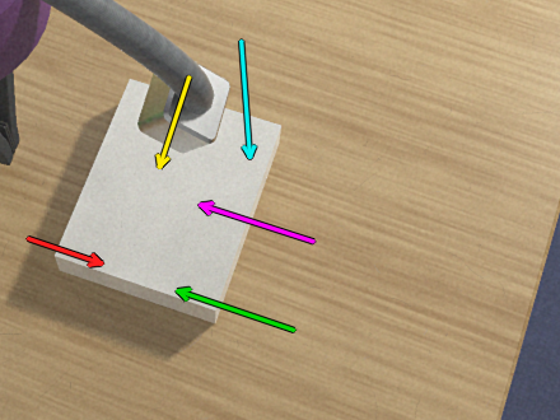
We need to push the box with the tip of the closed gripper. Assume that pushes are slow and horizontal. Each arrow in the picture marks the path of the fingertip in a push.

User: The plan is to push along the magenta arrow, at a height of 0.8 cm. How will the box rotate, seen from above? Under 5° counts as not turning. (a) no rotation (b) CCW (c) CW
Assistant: a

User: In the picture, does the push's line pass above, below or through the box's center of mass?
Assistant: Through it

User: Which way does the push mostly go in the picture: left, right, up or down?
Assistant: left

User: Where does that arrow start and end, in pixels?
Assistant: From (313, 241) to (200, 205)
